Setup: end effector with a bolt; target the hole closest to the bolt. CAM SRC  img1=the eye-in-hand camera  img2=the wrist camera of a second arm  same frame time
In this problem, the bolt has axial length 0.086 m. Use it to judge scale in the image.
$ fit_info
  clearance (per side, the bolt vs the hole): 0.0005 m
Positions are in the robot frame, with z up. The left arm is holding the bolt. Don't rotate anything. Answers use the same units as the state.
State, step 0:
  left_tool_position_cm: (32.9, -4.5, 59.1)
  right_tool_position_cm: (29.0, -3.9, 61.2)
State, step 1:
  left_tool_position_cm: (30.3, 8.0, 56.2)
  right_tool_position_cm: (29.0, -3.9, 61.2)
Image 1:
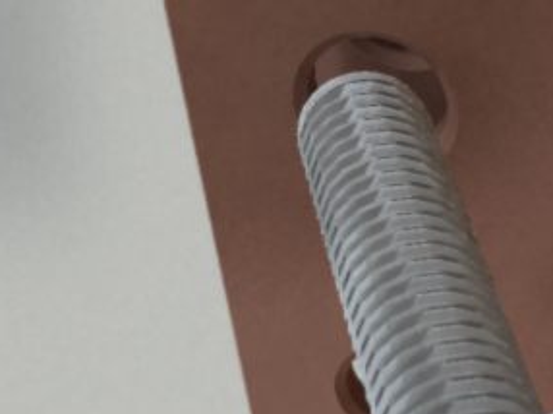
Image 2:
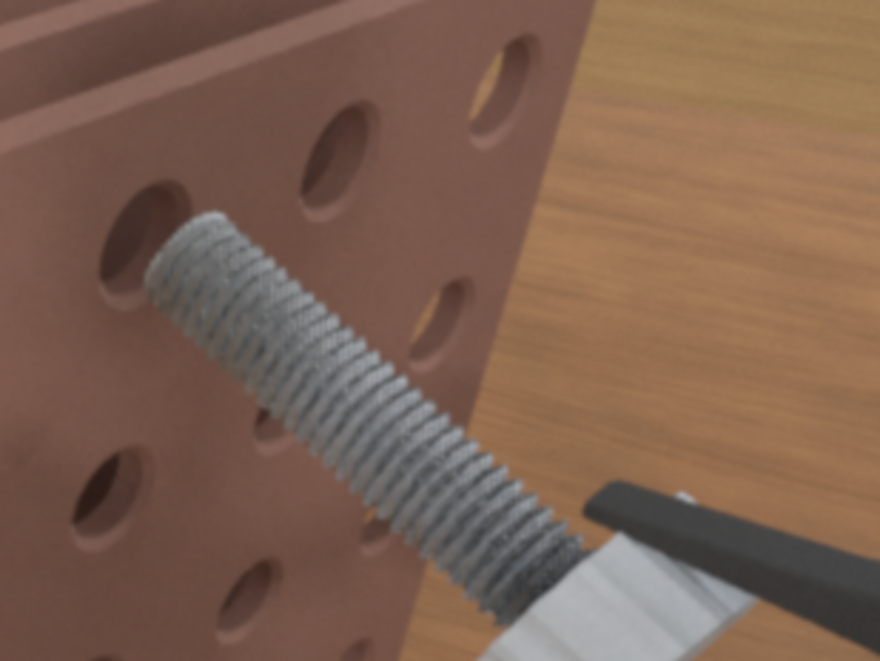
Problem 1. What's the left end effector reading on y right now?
8.0
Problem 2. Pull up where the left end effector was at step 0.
(32.9, -4.5, 59.1)
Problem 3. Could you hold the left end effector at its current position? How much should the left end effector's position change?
(0.0, 0.0, 0.0)
